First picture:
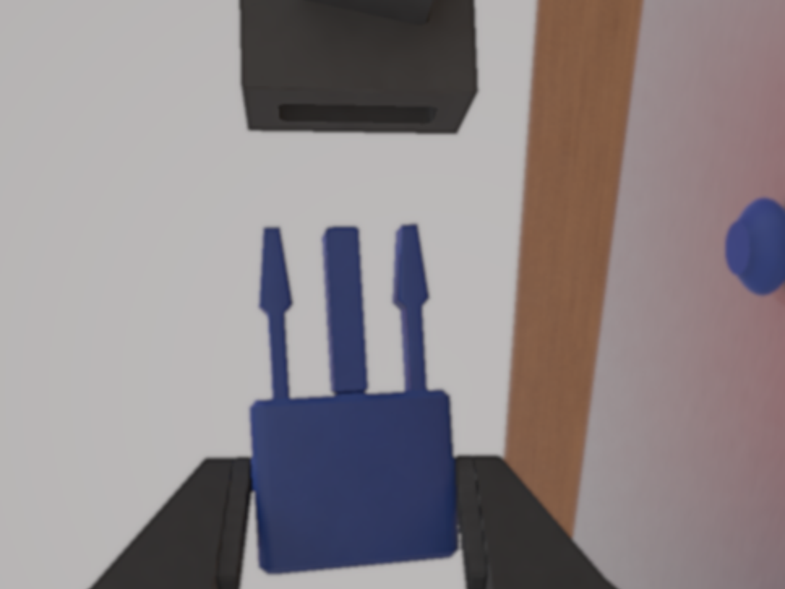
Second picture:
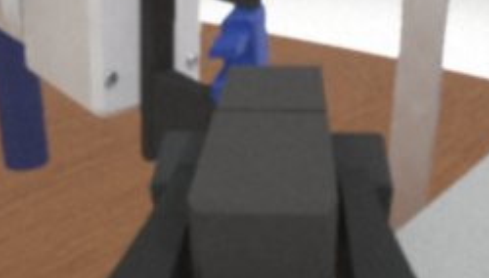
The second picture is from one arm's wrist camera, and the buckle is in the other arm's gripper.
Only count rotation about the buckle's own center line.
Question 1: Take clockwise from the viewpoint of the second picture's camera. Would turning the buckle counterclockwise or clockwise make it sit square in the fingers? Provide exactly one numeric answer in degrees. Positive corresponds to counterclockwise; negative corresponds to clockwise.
-7.2
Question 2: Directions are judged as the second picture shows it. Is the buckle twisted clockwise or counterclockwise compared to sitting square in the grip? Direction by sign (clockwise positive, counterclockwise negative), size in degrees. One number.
-7.2
